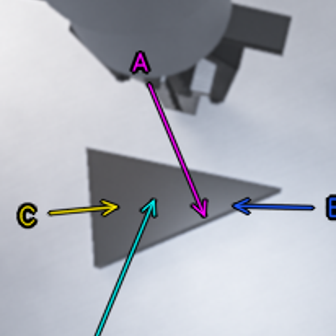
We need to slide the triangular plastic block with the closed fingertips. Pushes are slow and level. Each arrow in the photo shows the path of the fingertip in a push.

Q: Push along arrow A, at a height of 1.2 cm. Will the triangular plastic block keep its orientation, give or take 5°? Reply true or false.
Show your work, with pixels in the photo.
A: The push goes from (149, 84) to (204, 215).
In the photo, it goes mostly down.
The center of mass is at (156, 202).
The push's line passes right of the center of mass.
Pushing down, right of the center of mass, turns it clockwise.
Answer: false
